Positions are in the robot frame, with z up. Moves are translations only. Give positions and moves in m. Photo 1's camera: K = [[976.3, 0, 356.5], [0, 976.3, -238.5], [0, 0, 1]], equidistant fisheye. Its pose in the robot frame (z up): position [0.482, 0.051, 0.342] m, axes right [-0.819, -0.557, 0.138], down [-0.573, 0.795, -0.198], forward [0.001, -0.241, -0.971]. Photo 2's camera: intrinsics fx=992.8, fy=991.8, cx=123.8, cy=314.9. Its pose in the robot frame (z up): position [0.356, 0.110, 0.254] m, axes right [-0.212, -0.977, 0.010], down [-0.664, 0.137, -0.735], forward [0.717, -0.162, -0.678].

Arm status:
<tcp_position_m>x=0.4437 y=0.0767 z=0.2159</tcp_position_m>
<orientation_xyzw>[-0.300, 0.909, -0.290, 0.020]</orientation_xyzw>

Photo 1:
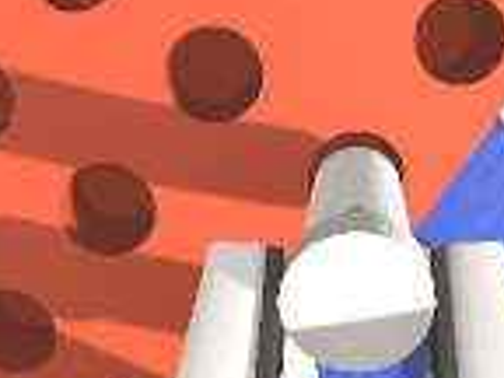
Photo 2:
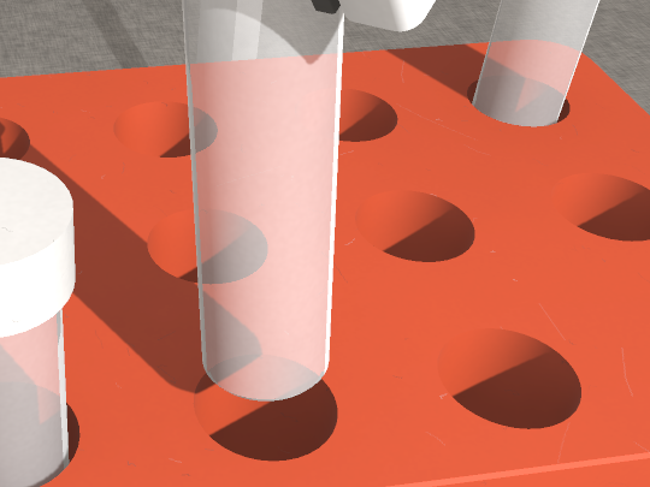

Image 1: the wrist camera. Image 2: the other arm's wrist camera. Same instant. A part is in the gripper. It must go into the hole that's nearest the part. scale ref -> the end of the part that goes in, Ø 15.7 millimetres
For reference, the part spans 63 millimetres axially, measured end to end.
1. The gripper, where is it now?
x=0.4437 y=0.0767 z=0.2159
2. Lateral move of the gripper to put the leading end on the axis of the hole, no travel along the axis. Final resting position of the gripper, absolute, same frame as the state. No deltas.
x=0.4430 y=0.0761 z=0.2159
